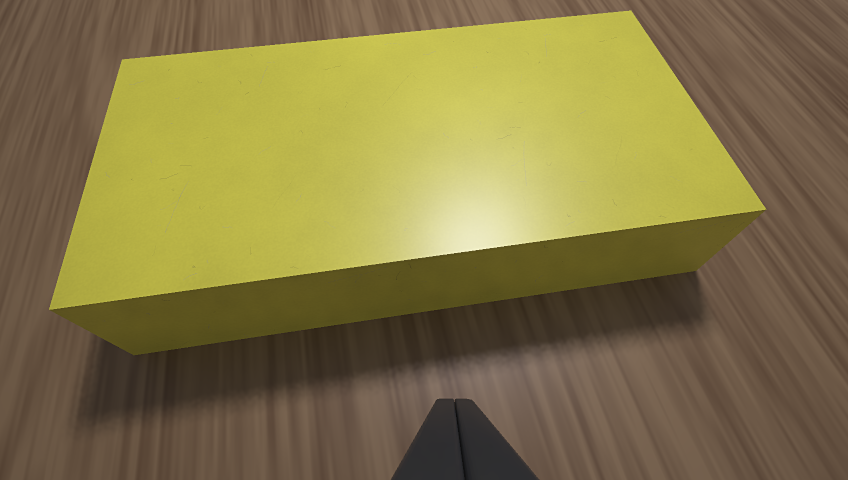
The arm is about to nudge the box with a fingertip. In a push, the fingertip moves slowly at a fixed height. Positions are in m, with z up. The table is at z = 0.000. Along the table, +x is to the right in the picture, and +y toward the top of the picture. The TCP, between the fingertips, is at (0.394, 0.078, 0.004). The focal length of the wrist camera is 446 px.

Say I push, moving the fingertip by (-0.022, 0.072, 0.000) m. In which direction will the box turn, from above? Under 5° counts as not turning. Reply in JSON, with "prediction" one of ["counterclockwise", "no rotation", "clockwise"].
{"prediction": "clockwise"}
